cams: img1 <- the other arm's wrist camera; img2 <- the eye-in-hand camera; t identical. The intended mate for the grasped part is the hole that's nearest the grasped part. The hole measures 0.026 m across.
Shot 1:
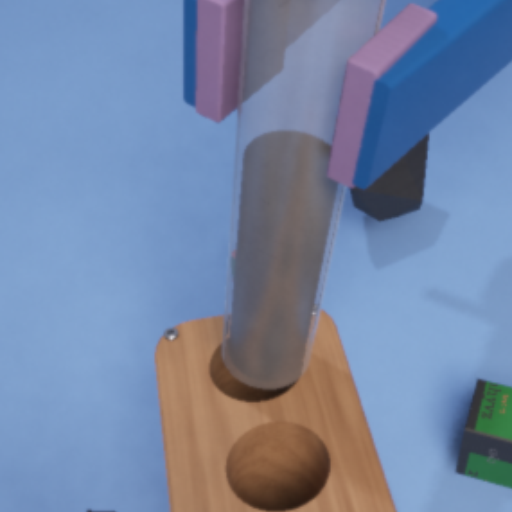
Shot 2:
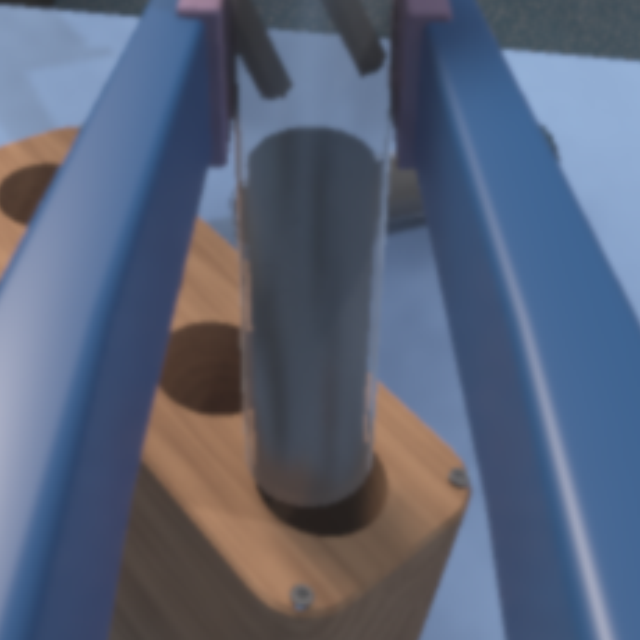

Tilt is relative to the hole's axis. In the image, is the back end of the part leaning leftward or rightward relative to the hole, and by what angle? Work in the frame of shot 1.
Rightward, 8°

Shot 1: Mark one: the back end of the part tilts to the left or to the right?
right

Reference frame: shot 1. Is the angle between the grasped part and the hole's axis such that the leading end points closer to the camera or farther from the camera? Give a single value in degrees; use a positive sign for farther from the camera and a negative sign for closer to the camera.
5

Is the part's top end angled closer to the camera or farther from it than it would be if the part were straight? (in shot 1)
It's angled closer to the camera.

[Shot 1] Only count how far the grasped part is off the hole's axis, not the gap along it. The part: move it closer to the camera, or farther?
Farther

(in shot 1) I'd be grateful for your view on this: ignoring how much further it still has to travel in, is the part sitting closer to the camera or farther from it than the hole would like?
closer

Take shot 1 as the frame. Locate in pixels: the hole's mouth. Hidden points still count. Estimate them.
[256, 364]

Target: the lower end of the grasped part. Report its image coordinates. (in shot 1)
[266, 353]

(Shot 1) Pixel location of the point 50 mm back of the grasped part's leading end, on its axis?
[284, 220]

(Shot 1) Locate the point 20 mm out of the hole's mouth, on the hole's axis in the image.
[251, 315]

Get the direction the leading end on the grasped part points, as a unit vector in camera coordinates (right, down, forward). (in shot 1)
[-0.13, 0.64, 0.75]

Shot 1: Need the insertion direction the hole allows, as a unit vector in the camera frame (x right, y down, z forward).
[0.01, 0.70, 0.72]

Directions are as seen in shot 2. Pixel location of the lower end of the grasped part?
[308, 454]

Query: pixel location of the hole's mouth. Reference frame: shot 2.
[321, 476]

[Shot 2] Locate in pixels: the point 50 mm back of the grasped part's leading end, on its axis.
[311, 247]

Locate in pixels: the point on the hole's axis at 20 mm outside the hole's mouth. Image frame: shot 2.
[340, 402]

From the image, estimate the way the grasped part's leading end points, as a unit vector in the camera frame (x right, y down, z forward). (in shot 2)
[-0.01, 0.86, 0.50]

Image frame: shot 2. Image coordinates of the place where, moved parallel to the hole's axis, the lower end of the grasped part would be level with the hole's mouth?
[303, 476]

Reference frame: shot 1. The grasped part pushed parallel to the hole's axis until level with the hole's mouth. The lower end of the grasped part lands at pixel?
[267, 368]

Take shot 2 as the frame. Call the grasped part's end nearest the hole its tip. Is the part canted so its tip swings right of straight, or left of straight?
Right

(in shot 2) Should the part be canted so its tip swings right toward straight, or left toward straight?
Left

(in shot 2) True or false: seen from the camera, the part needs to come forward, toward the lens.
False

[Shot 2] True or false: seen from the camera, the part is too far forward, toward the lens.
True
